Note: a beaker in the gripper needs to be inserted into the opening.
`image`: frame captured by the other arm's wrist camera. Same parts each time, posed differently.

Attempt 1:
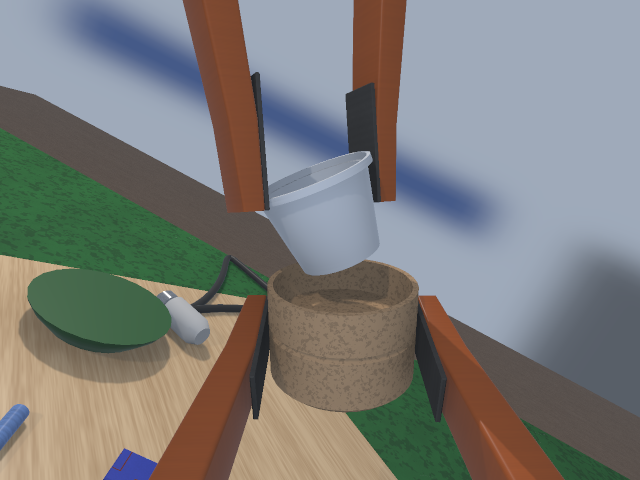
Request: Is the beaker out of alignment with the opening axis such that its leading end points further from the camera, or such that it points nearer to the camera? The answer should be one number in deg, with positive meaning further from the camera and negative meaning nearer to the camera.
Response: 2

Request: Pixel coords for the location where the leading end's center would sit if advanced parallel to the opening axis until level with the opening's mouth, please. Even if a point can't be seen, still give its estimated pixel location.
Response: (340, 269)

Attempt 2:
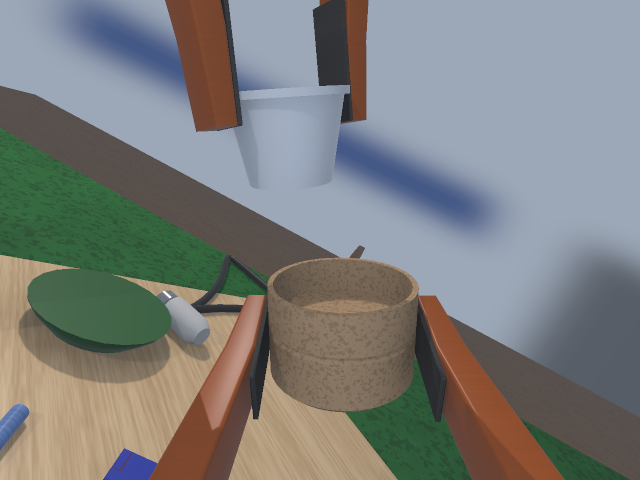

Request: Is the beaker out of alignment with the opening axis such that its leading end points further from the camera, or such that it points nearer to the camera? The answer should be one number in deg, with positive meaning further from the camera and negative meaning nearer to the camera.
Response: 1

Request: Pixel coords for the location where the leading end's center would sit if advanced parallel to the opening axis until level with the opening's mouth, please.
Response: (292, 265)

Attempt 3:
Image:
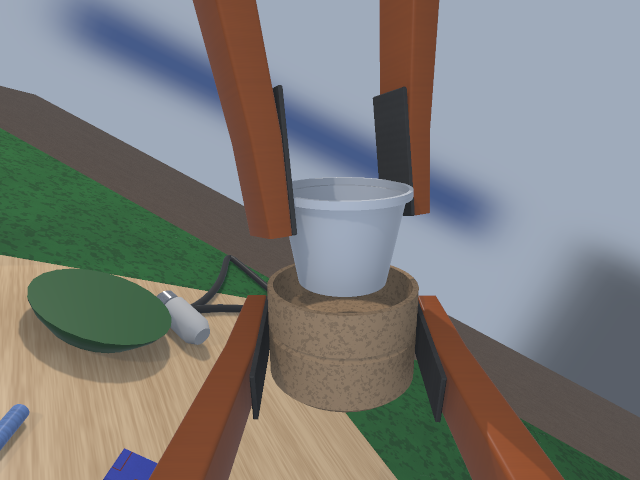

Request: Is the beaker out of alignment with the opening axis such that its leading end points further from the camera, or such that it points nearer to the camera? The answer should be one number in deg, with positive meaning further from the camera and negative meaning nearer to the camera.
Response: 0

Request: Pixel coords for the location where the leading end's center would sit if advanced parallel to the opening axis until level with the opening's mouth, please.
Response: (341, 282)

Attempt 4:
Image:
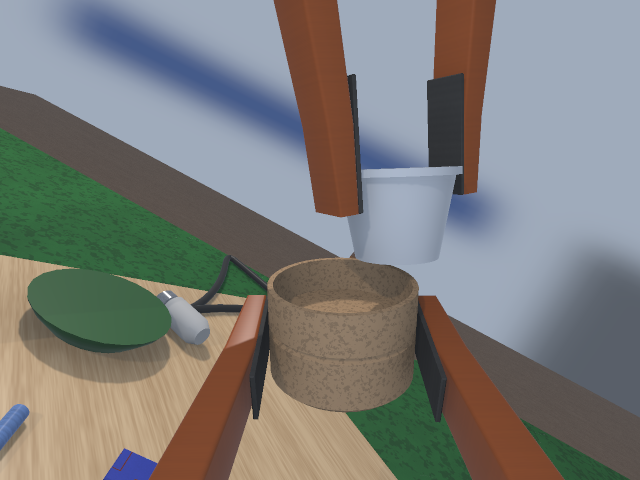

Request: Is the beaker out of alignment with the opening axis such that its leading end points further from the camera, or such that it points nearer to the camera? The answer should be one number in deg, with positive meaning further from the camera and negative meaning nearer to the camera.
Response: -7

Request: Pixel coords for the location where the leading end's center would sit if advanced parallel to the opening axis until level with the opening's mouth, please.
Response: (395, 269)

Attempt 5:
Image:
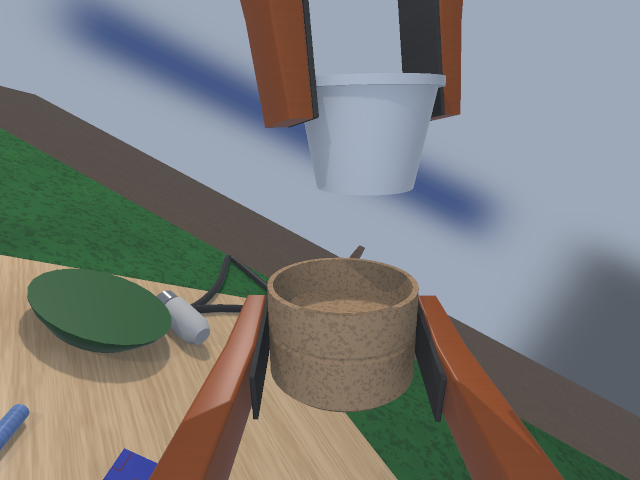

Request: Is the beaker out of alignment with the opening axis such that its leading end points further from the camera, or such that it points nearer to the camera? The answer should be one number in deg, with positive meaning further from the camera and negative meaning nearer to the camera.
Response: 0

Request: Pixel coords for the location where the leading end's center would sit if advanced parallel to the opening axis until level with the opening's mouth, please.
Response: (361, 286)

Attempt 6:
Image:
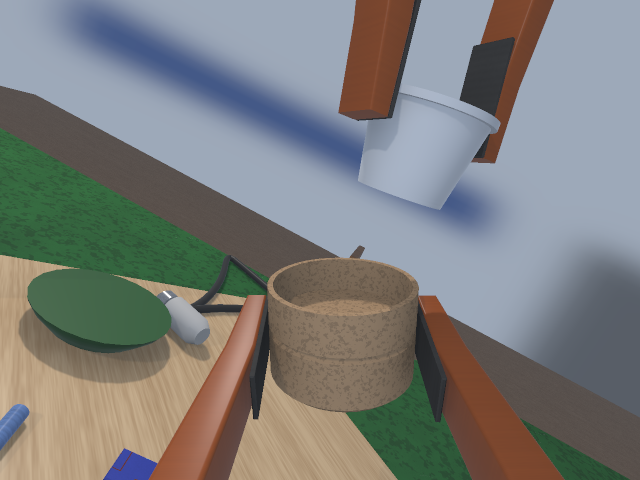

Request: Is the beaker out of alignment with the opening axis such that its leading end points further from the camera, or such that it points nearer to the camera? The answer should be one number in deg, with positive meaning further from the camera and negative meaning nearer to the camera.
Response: -7

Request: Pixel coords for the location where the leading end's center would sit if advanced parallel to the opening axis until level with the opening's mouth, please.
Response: (394, 270)

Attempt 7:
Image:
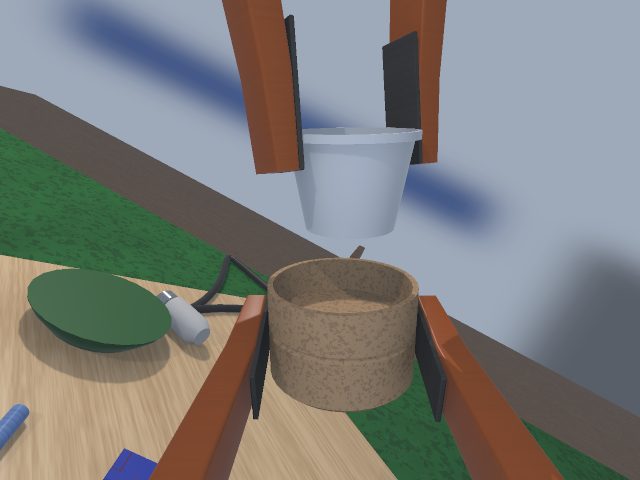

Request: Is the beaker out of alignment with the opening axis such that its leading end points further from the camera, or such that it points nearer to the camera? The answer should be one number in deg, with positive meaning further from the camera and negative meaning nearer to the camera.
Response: 0

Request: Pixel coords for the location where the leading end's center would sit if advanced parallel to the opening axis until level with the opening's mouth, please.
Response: (348, 278)

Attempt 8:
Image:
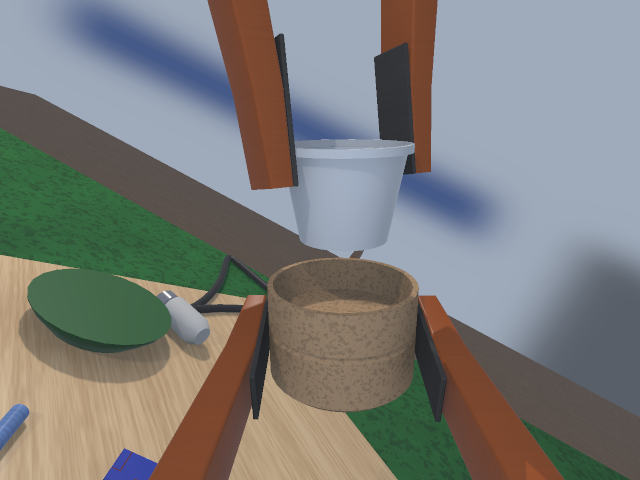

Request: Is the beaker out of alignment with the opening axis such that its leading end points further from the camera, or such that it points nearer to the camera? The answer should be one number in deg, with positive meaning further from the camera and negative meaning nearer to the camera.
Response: 0

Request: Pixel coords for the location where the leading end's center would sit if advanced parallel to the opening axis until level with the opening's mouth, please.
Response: (342, 278)
